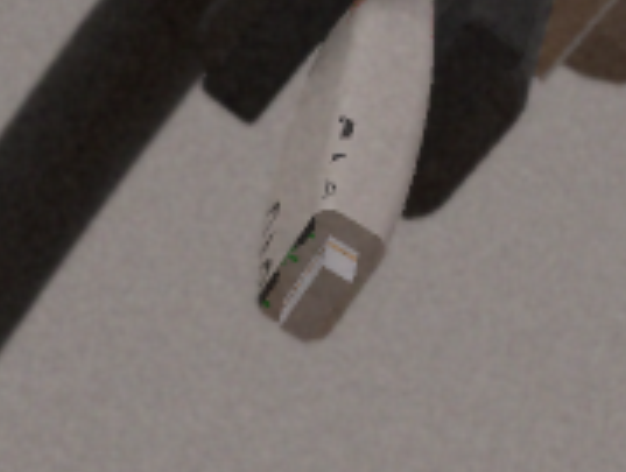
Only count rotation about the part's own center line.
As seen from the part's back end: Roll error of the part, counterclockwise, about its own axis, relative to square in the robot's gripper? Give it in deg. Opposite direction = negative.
-5
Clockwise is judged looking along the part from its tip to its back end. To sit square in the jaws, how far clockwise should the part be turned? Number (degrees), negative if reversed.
+5
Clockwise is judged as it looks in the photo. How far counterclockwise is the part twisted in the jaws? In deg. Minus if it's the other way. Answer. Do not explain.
+5
